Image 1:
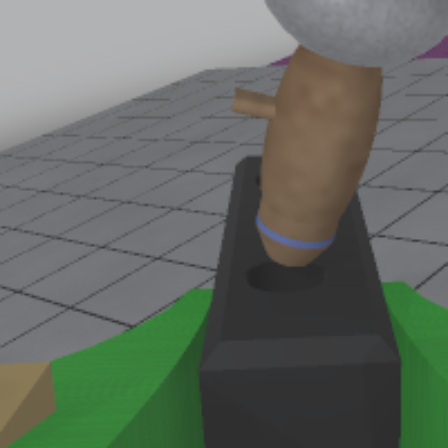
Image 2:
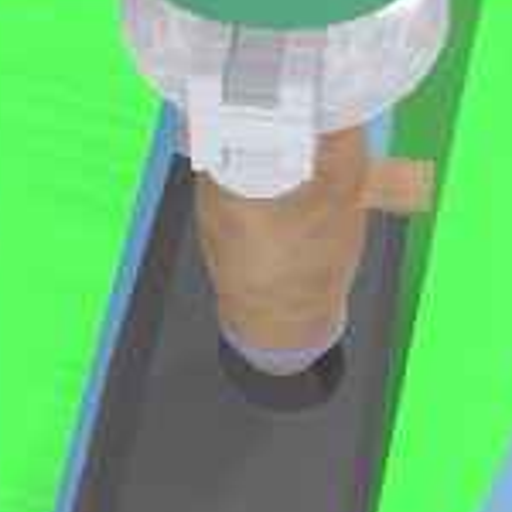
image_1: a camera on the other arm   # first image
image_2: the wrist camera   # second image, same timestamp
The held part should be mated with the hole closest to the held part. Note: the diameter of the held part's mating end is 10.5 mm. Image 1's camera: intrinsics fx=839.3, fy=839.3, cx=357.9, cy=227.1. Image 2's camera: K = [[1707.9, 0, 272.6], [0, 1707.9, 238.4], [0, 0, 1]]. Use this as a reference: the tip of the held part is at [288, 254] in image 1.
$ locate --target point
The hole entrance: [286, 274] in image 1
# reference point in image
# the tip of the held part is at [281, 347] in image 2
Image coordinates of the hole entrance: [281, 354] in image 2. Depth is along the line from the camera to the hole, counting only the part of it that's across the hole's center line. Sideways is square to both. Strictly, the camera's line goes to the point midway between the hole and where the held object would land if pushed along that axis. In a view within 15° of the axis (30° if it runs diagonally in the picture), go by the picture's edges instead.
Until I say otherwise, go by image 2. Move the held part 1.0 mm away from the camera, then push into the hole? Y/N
No. Swing the held part's tail end 16 degrees right and 4 degrees towards the camera, pivoting on its tip. Then make that move, and slide it straight in.
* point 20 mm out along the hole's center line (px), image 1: [280, 129]
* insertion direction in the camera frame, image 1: [0.00, 0.93, 0.36]
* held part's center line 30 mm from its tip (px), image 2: [283, 68]
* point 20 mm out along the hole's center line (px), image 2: [343, 219]
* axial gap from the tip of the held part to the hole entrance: 2.5 mm
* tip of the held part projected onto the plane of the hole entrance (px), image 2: [275, 362]
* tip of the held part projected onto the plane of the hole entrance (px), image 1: [289, 271]
